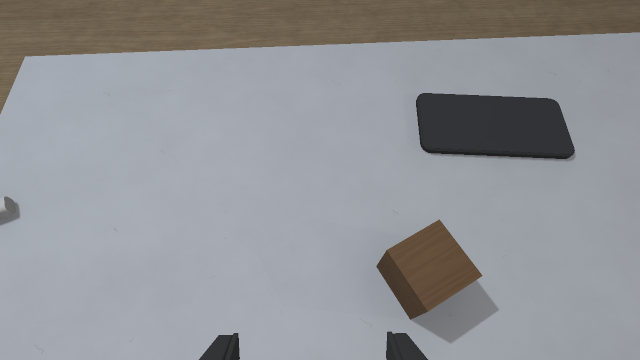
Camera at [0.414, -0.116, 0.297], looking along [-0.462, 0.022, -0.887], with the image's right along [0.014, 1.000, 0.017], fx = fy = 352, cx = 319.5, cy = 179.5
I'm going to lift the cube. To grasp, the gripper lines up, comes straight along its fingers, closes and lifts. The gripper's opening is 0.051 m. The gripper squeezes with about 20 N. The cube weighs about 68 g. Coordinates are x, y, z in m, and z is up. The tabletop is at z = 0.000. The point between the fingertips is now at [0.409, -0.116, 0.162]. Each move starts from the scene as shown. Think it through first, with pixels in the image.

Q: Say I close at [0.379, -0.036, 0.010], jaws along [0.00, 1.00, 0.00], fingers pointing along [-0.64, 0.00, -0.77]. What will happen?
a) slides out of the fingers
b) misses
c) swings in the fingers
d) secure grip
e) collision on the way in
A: Open fingertips: [383, 309] and [449, 309]
Their height above the table: 0.010 m
Way in: clear.
The fingers overlap it by 0.015 m from their tips.
They meet a corner or a slope.
That's too steep for friction to hold.
Answer: a

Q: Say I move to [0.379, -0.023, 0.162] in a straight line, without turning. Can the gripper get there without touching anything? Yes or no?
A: Path of the gripper's tip: [313, 344] to [547, 257]
Height above the table: 0.162 m to 0.162 m
Nothing is in the way.
Answer: Yes
